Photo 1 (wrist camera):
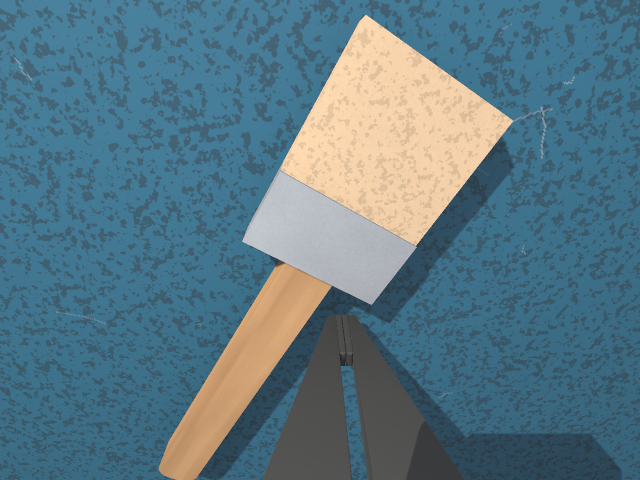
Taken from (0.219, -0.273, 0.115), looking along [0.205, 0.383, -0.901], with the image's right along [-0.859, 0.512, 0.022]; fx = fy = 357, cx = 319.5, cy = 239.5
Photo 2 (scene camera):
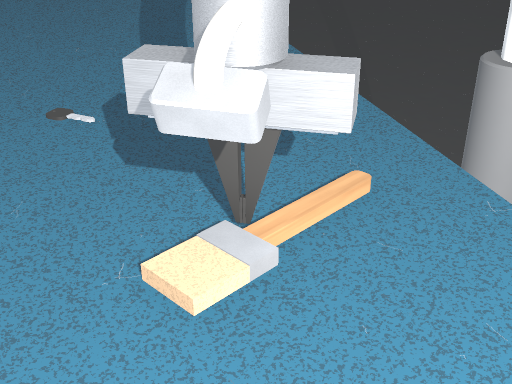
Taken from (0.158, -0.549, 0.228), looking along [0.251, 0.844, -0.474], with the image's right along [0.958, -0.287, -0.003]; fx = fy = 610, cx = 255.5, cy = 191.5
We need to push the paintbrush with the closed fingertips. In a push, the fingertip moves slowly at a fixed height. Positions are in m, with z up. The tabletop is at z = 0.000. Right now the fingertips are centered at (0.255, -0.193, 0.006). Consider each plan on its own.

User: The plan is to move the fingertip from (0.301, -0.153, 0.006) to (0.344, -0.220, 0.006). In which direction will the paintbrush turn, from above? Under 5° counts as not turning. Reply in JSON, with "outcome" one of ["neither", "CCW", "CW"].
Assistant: {"outcome": "CW"}

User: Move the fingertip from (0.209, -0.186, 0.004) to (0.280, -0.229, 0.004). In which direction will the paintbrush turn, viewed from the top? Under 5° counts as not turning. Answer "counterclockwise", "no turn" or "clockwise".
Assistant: no turn

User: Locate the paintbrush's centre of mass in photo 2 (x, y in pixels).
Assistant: (256, 238)

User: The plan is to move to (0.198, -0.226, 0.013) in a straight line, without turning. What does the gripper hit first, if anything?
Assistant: The paintbrush

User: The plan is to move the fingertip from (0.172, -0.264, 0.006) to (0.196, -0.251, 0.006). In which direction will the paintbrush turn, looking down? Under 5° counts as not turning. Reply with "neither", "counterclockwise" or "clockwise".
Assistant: neither

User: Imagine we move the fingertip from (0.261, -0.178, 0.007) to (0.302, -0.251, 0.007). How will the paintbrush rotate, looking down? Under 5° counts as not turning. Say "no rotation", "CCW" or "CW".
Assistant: CW

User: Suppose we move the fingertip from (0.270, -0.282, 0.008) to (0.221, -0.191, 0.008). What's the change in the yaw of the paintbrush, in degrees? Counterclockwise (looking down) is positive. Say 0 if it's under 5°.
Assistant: -33

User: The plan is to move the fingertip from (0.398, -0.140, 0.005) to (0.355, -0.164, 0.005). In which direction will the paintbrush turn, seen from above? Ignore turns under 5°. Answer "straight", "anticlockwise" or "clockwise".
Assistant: straight
